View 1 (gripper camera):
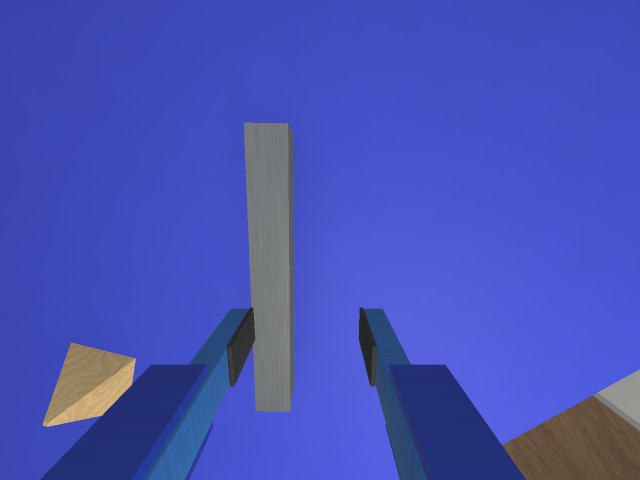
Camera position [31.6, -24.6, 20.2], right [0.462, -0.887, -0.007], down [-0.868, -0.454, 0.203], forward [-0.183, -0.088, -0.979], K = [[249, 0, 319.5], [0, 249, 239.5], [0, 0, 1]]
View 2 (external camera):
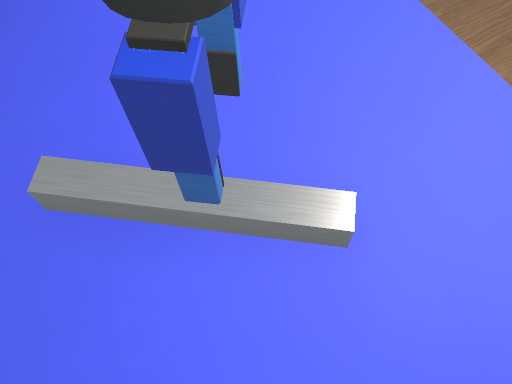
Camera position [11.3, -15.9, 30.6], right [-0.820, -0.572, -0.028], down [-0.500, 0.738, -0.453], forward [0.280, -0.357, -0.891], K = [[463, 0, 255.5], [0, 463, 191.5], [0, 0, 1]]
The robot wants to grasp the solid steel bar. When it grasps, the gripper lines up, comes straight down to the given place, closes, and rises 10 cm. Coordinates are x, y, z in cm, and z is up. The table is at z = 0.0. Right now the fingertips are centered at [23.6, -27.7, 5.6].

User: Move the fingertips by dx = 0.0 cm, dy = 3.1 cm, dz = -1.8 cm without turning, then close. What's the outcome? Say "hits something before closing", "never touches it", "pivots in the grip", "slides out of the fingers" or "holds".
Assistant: never touches it

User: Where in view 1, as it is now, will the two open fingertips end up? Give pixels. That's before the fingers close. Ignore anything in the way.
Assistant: [221, 291] and [316, 290]

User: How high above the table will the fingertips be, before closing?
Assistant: 3.8 cm

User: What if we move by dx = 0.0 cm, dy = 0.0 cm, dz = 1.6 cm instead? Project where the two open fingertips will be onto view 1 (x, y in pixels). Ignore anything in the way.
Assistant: [247, 337] and [362, 337]

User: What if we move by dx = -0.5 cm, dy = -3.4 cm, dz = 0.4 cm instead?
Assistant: [297, 355] and [402, 355]

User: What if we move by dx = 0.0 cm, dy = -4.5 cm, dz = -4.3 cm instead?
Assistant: [317, 318] and [398, 318]

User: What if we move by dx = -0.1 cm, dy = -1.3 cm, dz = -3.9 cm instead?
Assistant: [281, 305] and [365, 305]
